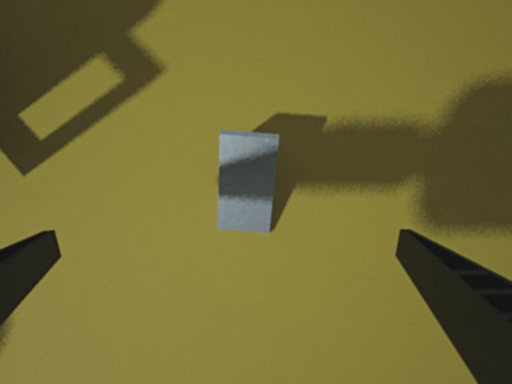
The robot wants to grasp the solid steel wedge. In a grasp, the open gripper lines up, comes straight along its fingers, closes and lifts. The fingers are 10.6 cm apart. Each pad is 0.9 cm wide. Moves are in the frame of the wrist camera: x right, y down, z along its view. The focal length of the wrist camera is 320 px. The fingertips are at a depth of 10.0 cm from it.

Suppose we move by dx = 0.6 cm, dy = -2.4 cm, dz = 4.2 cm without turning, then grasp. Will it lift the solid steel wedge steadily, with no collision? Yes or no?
Yes

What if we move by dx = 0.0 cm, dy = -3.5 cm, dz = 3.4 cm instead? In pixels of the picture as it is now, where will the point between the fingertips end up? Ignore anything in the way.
(235, 145)

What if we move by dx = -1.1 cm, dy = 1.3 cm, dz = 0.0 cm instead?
(193, 283)
